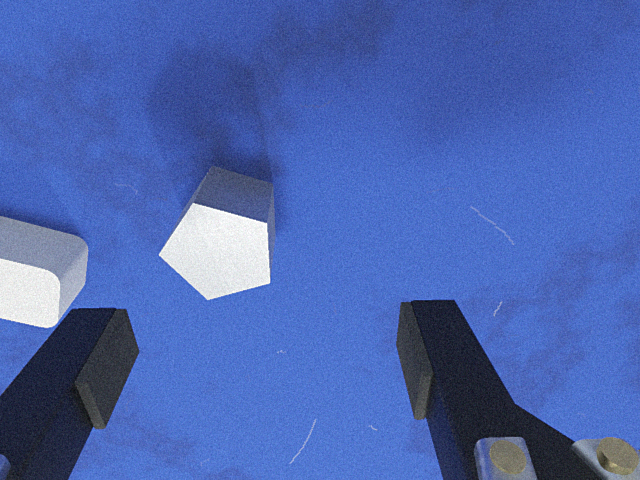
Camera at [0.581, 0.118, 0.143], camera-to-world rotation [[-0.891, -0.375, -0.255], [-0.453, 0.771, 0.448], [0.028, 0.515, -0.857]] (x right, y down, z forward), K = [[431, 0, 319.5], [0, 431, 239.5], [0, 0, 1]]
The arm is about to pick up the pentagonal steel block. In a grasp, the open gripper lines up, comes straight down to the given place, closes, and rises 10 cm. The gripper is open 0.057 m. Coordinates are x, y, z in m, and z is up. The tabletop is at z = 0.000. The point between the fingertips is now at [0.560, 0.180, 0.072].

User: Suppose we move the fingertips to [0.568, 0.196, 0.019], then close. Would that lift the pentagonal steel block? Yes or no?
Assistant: Yes

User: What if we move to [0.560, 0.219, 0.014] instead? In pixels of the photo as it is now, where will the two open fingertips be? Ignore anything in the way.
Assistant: [159, 293] and [313, 289]

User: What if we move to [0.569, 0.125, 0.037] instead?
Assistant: [212, 39] and [465, 36]

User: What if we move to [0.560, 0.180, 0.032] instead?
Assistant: [180, 236] and [373, 232]

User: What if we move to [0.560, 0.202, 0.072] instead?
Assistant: [110, 392] and [348, 386]
